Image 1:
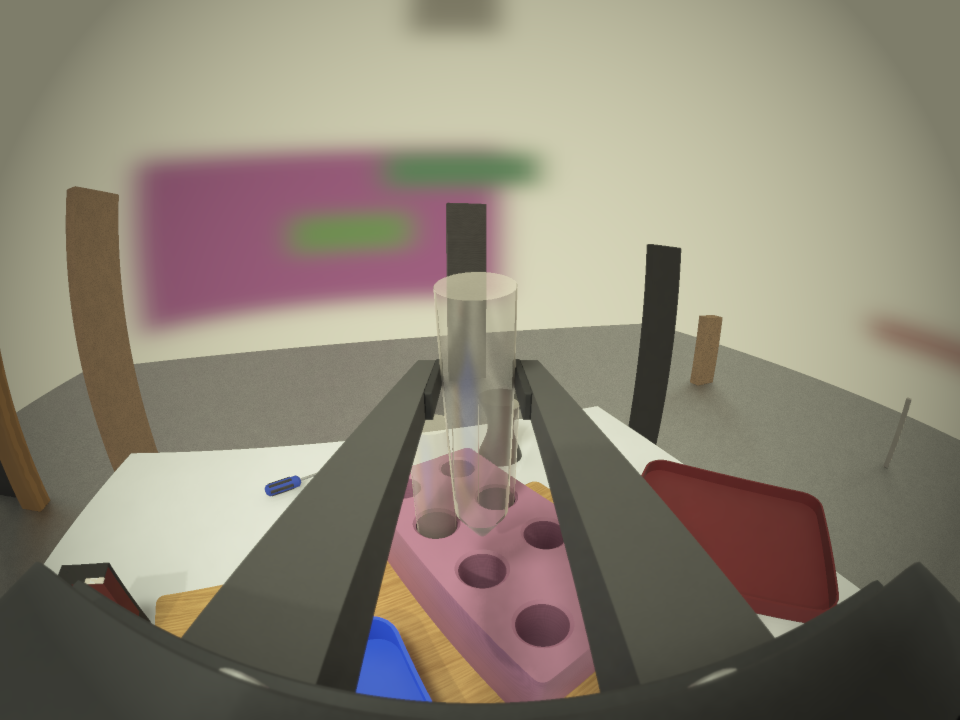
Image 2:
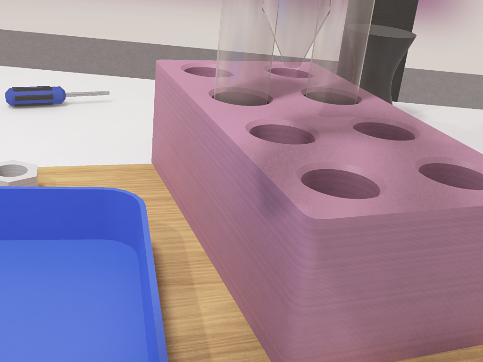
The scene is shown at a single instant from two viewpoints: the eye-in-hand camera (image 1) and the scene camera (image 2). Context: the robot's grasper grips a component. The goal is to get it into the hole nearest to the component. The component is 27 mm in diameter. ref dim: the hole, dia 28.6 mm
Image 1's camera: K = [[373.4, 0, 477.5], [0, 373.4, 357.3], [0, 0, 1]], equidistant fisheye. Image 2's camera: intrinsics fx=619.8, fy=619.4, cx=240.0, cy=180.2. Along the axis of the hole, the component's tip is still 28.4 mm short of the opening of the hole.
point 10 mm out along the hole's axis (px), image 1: [482, 557]
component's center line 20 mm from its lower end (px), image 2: [295, 18]
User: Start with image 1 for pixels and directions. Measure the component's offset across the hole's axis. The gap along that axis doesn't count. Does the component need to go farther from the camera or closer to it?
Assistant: Closer to the camera, by 2.8 mm.
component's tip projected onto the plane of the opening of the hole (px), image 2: [283, 129]
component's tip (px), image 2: [292, 64]
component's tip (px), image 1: [482, 531]
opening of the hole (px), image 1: [482, 568]
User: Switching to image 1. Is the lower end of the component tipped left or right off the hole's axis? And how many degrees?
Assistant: right, 1°
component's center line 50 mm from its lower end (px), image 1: [480, 473]
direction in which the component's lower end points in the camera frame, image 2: [-0.01, 0.79, 0.61]
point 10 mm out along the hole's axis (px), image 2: [285, 108]
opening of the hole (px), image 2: [282, 130]
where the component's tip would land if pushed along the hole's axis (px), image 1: [481, 564]
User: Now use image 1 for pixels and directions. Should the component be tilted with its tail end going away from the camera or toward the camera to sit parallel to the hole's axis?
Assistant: away
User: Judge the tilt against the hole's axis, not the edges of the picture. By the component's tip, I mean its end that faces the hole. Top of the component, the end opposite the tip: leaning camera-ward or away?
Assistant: Camera-ward
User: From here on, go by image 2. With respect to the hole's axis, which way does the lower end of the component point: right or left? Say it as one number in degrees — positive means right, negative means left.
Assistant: 4
